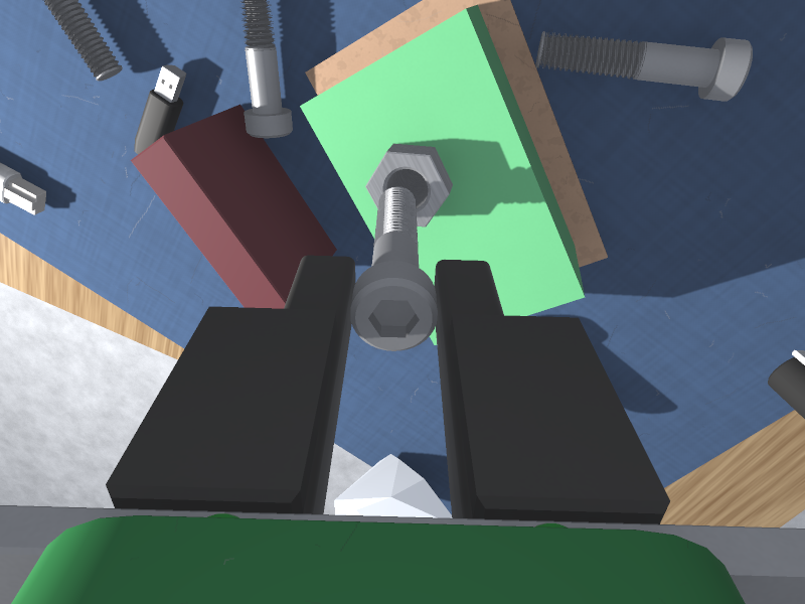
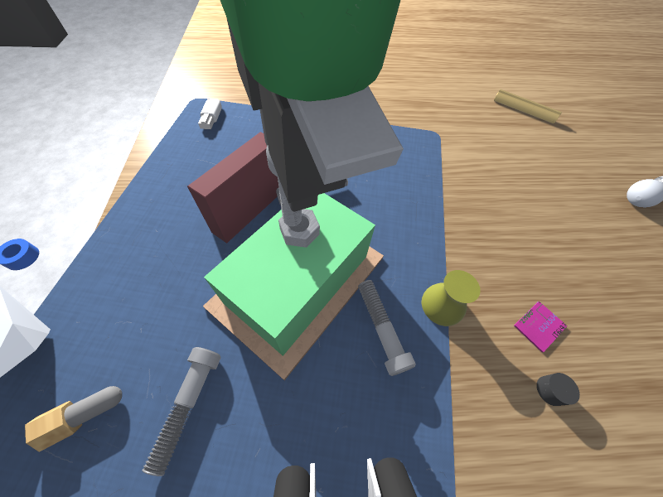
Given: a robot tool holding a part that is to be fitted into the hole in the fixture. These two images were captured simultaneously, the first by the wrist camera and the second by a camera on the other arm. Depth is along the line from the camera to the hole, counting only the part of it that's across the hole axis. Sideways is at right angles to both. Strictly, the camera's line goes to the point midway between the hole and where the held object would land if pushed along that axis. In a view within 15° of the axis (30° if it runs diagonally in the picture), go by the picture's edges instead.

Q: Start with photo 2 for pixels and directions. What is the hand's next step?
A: Tilt the part's tail end 11° farther from the camera, pivoting on its leading end. Shift the part 4 mm right and 1 mm closer to the camera. Then slide it straight in.
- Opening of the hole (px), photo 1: [406, 190]
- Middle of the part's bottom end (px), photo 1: [397, 203]
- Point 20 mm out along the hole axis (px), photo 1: [393, 213]
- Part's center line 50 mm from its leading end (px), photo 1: [394, 283]
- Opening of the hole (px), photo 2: [298, 222]
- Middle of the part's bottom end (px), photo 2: [292, 218]
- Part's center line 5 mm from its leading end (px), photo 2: [292, 214]
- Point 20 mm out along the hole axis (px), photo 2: [297, 201]
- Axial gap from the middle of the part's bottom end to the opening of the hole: 3 mm
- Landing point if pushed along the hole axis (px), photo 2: [292, 221]
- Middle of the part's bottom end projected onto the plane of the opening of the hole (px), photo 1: [399, 200]

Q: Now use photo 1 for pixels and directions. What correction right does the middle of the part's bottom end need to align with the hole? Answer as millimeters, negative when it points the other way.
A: 0

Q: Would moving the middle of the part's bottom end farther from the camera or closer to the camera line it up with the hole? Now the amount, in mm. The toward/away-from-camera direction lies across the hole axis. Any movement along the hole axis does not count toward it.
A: Closer, 4 mm

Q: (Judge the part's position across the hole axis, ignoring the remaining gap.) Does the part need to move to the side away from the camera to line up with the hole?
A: No
